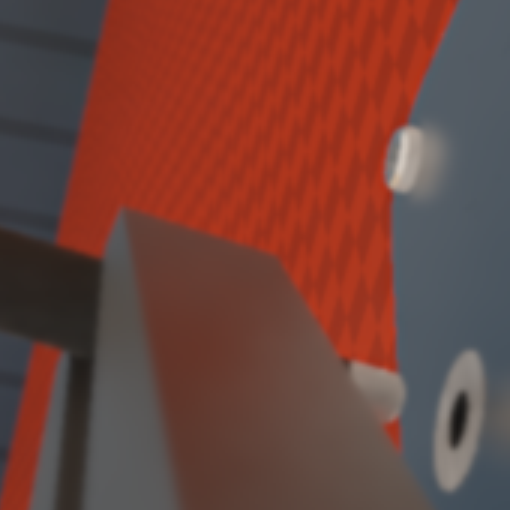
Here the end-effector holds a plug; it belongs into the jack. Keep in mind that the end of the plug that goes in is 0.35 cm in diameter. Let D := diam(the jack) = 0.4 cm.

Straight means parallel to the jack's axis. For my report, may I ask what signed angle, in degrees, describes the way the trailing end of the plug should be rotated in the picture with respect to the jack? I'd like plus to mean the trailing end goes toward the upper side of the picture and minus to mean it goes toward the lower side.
-6.9°
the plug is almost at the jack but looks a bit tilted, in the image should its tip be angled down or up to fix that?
its tip should be angled up.
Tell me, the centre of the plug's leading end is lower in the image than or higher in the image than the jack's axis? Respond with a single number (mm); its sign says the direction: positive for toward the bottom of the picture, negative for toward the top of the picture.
-0.5
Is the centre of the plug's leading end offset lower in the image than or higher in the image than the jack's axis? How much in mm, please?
Higher, 0.5 mm
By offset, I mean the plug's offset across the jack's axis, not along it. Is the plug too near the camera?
No
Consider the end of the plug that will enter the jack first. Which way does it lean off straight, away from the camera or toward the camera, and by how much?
Away from the camera, 3.8°
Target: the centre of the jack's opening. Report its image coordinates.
[458, 420]
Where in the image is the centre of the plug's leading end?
[397, 401]
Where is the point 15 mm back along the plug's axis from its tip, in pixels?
[188, 337]
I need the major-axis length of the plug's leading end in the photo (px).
36 px
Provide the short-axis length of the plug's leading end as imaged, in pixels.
12 px
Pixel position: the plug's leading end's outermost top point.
[402, 384]
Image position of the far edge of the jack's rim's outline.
[449, 418]
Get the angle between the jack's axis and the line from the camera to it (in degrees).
72.6°
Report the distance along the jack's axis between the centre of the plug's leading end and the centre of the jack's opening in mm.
3.2 mm
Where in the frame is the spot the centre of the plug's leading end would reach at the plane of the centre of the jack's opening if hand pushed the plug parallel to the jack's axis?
[442, 409]
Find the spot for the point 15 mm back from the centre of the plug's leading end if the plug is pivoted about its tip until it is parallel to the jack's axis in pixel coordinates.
[179, 363]
